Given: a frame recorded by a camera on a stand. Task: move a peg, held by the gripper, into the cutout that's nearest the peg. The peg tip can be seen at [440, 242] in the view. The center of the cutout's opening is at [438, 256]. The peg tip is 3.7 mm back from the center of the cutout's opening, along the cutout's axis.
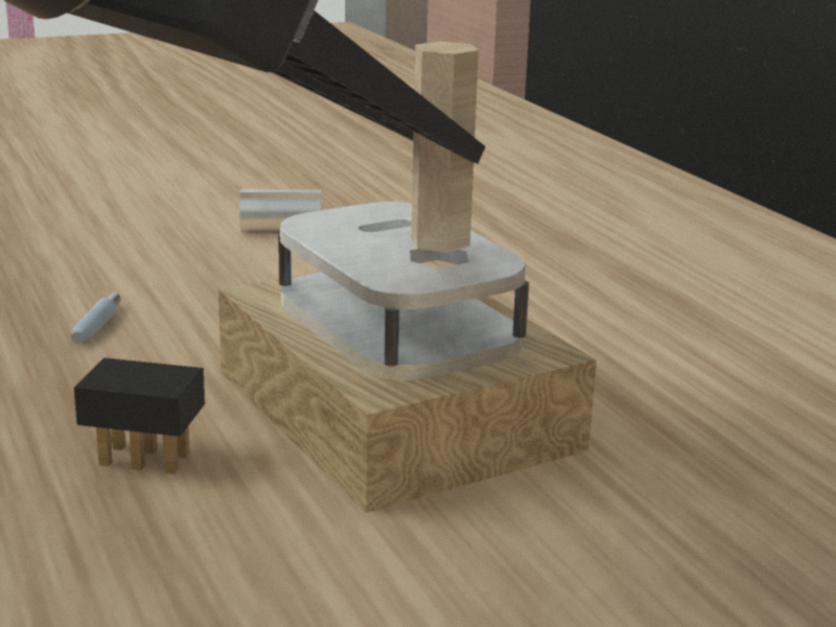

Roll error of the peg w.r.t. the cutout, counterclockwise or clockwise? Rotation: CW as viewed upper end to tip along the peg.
Counterclockwise
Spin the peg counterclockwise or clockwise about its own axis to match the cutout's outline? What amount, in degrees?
Clockwise, 11°
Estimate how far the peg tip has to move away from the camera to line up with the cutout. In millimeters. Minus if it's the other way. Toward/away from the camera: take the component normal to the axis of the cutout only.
-4.8
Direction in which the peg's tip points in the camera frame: [-0.03, 0.93, 0.38]
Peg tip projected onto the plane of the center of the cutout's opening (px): [440, 251]
